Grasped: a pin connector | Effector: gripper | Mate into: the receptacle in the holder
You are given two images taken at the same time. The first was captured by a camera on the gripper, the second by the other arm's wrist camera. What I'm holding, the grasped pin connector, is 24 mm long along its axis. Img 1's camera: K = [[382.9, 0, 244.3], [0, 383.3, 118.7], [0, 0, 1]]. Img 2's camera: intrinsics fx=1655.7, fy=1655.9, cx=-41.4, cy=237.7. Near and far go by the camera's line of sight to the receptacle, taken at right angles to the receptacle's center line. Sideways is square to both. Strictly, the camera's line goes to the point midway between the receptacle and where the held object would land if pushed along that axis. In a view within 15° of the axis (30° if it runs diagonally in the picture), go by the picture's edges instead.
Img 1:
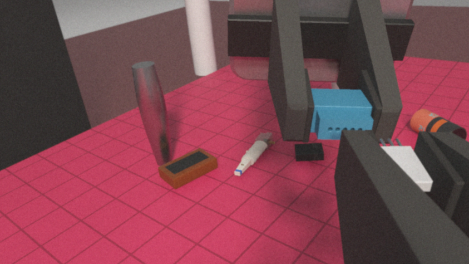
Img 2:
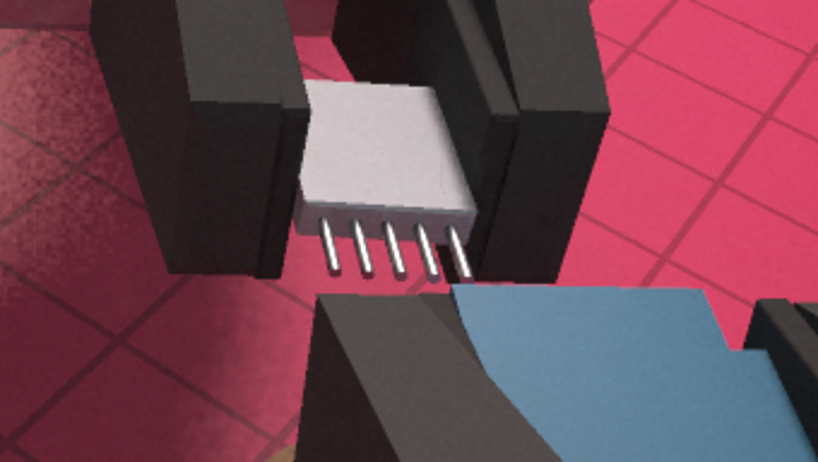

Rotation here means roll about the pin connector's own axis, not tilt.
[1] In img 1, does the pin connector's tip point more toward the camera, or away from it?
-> Away

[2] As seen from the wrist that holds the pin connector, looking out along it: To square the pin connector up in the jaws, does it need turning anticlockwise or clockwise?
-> Clockwise

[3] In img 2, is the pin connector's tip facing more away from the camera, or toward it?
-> Toward

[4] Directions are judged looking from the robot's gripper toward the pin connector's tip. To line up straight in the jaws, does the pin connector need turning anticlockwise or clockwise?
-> Clockwise
